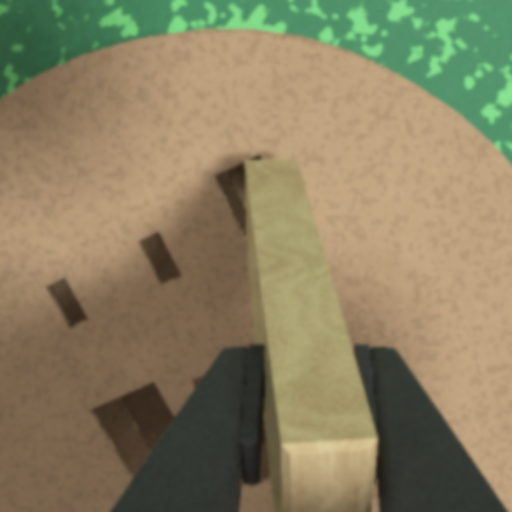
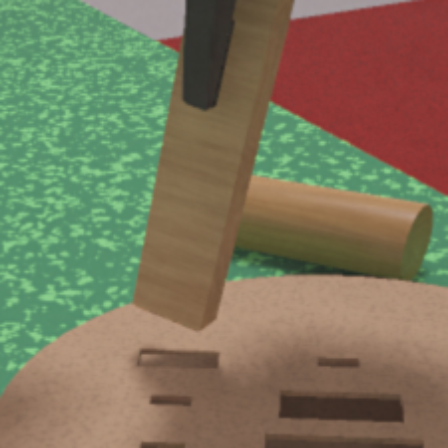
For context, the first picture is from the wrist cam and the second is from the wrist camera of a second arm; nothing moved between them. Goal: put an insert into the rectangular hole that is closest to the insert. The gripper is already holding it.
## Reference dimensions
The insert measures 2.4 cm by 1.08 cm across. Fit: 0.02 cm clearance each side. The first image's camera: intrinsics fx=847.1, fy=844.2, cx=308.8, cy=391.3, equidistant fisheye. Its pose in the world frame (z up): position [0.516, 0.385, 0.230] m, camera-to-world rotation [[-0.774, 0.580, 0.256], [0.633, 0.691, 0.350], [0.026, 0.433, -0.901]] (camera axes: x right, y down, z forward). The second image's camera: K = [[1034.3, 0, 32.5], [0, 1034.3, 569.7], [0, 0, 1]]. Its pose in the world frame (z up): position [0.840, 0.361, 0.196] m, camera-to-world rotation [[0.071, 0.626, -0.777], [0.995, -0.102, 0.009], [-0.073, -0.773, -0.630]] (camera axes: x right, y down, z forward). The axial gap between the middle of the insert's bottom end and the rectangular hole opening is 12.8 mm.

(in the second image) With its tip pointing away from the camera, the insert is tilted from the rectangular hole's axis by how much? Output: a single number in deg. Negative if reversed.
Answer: 0

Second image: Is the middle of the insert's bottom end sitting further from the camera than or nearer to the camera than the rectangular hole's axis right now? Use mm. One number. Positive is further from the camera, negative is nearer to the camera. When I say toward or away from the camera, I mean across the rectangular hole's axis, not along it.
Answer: 4.3

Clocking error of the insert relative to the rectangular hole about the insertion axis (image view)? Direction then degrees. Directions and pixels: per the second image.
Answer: CW 24 deg

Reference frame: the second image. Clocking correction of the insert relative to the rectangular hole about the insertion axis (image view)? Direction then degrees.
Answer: CCW 24 deg

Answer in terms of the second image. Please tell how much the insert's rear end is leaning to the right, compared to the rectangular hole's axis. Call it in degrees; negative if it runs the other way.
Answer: 11

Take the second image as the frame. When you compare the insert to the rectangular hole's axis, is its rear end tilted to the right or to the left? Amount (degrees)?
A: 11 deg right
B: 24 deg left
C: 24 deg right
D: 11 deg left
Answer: A

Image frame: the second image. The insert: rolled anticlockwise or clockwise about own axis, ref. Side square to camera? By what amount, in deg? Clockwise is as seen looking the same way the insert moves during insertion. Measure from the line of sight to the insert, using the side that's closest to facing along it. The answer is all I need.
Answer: 24 deg clockwise
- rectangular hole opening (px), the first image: (259, 213)
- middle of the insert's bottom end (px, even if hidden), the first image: (271, 210)
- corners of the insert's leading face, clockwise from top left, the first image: (249, 162), (292, 161), (292, 256), (251, 257)
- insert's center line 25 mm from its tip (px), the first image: (280, 261)
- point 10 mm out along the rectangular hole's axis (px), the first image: (258, 223)
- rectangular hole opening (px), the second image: (178, 358)
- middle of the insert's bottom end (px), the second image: (173, 314)
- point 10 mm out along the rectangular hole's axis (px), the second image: (178, 329)
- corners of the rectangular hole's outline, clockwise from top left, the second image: (141, 349), (219, 350), (217, 368), (137, 366)
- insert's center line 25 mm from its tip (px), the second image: (190, 236)
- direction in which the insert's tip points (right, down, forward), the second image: [-0.11, 0.75, 0.65]
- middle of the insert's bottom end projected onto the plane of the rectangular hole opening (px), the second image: (173, 352)
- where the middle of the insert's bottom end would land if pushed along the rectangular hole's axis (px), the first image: (272, 197)
